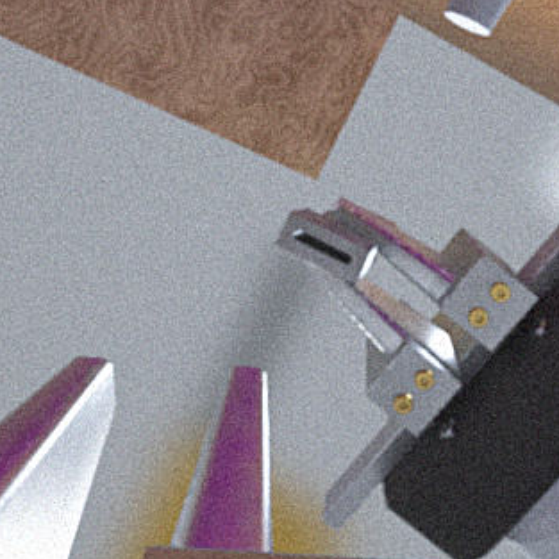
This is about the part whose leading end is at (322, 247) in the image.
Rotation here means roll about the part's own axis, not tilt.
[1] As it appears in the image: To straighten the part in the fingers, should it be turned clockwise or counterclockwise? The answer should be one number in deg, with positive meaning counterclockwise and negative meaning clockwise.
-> -14
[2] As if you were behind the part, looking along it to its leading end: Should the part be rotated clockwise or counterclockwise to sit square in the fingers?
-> counterclockwise
